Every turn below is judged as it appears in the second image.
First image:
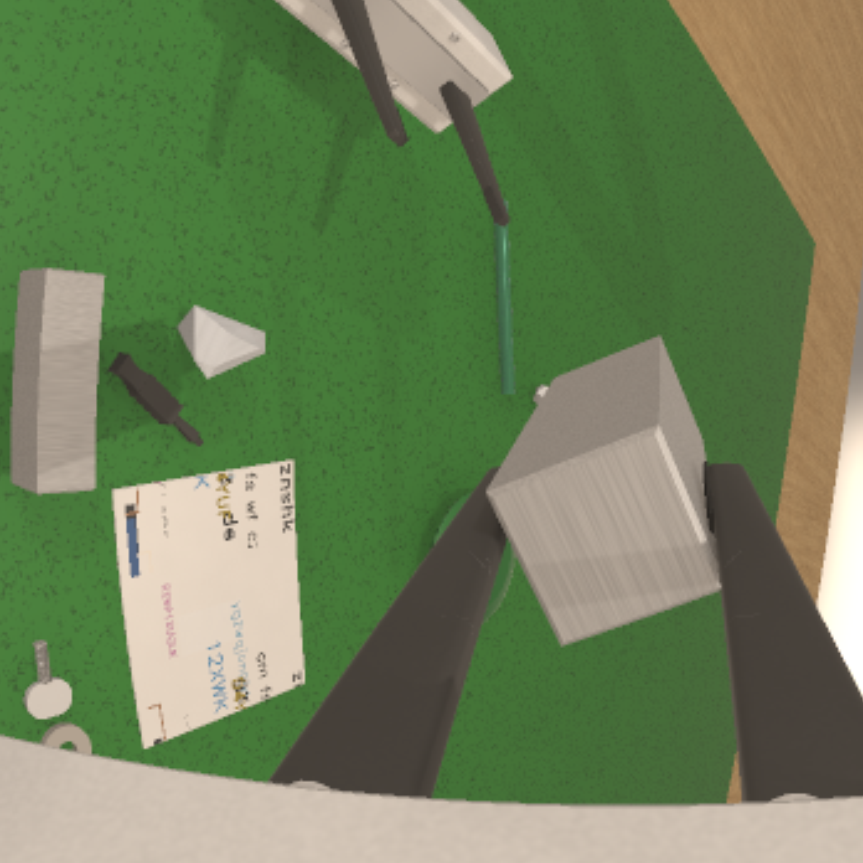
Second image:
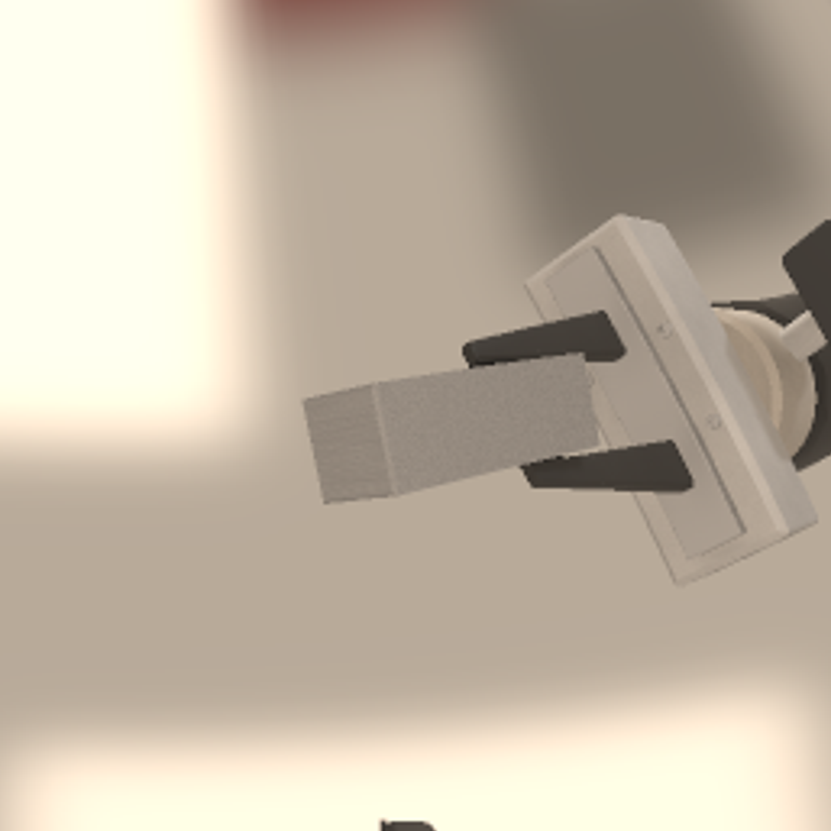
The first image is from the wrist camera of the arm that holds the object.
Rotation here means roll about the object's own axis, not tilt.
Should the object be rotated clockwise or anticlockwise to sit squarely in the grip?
Anticlockwise
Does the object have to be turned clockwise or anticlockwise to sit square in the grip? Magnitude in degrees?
Anticlockwise, 21°
